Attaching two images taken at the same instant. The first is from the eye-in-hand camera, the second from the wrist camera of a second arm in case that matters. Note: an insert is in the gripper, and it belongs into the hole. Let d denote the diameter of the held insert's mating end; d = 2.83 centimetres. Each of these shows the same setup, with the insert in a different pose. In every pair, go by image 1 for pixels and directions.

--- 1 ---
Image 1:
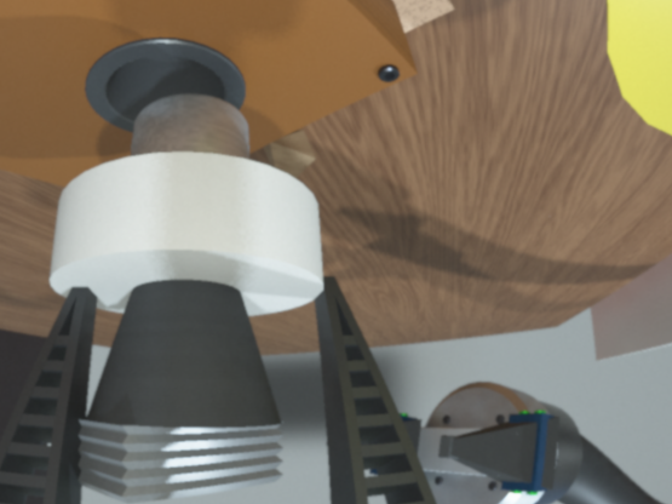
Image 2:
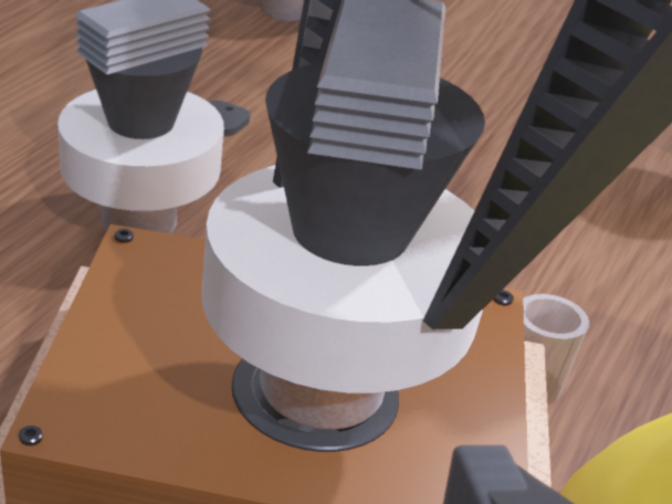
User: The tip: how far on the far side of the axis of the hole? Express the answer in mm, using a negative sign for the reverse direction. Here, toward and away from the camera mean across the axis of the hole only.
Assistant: 3
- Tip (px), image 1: (191, 126)
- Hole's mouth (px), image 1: (165, 96)
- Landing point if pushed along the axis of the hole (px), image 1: (191, 104)

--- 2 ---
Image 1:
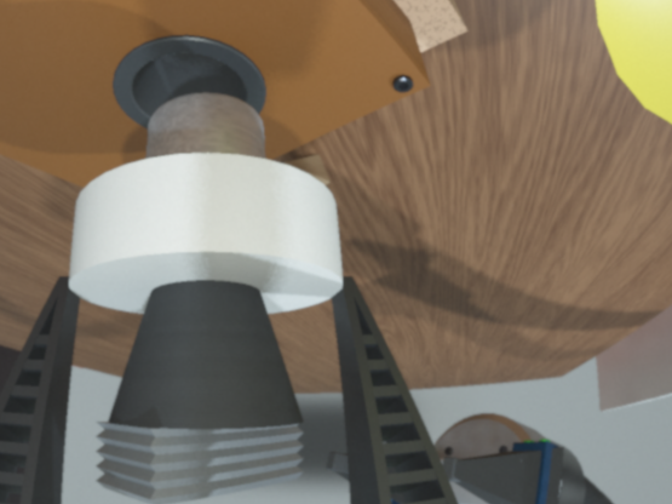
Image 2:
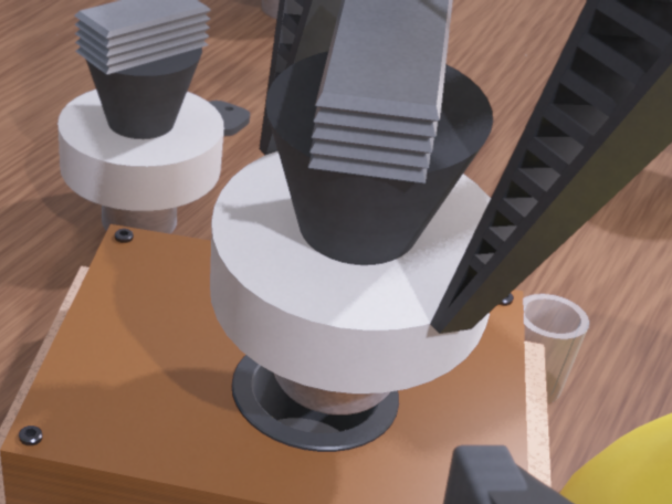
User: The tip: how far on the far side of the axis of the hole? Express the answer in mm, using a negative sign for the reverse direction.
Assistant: 0
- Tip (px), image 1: (205, 125)
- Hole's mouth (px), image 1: (188, 95)
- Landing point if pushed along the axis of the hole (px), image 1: (208, 96)
